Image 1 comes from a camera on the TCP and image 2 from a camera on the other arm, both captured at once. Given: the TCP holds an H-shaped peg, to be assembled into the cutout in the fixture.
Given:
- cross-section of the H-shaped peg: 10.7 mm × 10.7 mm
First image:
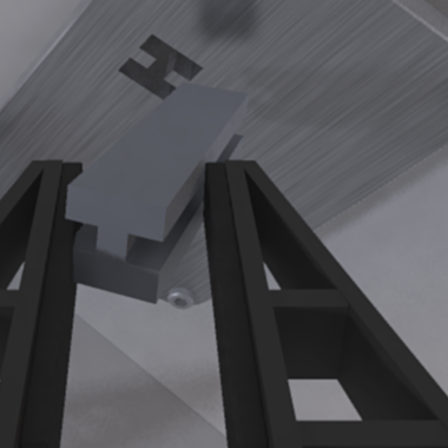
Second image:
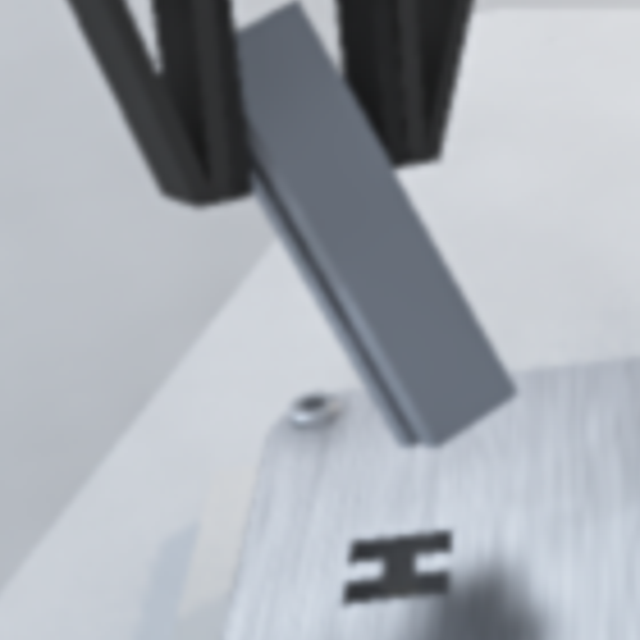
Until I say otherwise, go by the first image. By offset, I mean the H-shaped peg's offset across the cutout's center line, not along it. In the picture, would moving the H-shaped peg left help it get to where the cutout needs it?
Yes
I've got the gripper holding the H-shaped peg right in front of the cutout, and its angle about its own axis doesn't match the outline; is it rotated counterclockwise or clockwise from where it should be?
It's rotated 35.2° counterclockwise from where it should be.
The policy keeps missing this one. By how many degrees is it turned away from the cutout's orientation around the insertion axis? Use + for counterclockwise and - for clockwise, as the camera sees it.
35.2°
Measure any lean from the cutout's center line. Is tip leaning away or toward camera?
away
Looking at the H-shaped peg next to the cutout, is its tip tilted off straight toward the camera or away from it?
Its tip is tilted off away from the camera.
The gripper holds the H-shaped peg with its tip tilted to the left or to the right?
The tip is tilted to the right.
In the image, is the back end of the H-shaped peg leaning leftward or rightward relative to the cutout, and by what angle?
Leftward, 11.4°
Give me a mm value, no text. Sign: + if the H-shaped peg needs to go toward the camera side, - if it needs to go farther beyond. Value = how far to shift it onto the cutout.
-2.8
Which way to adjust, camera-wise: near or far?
Far.
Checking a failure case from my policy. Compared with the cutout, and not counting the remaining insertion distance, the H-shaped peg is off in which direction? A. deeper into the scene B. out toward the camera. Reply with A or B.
B
